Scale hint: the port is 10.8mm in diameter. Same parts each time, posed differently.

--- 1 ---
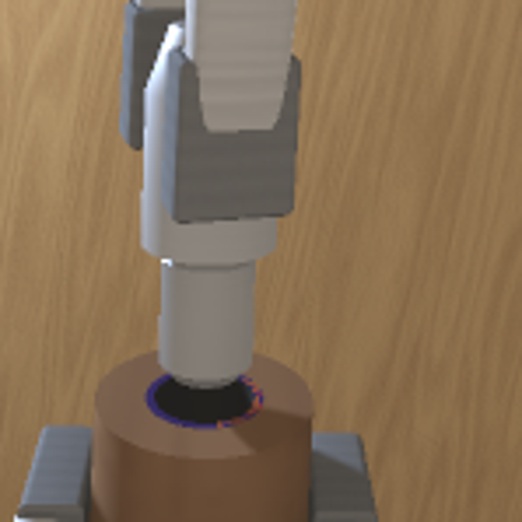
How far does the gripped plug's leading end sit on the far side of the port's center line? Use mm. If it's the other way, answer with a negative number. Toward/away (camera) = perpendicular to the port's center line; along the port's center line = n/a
0.0
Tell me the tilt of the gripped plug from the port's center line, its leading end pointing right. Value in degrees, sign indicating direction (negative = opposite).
1.0

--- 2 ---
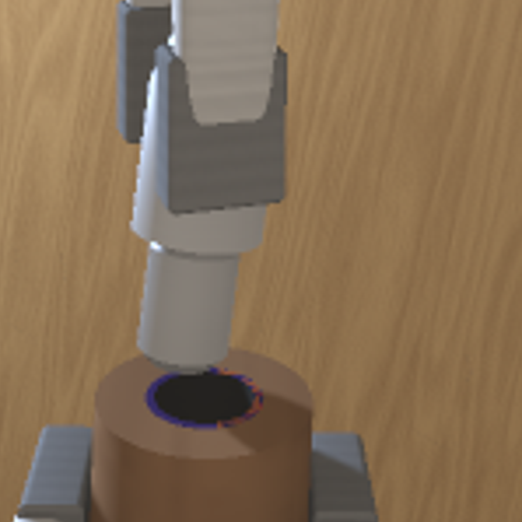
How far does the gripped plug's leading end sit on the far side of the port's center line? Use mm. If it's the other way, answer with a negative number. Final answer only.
3.4
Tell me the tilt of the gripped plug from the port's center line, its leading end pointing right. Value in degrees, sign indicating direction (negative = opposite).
-4.7

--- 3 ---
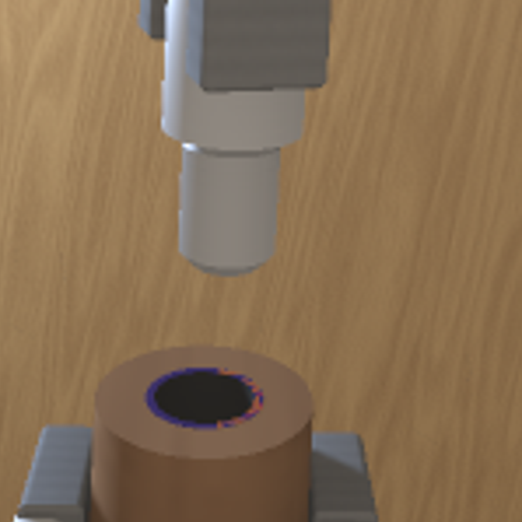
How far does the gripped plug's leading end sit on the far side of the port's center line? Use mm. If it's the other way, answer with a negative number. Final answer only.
-4.2
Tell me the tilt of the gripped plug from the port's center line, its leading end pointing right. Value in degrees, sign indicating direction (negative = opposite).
-0.3

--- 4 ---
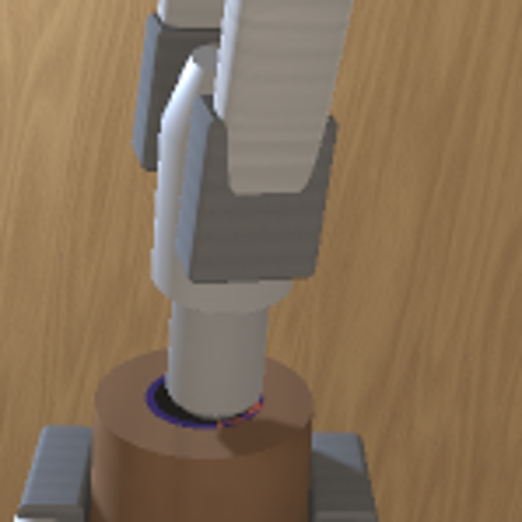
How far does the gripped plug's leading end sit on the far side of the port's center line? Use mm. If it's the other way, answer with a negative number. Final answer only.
-3.0
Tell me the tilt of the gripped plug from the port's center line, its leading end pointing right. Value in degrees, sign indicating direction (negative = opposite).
-1.4
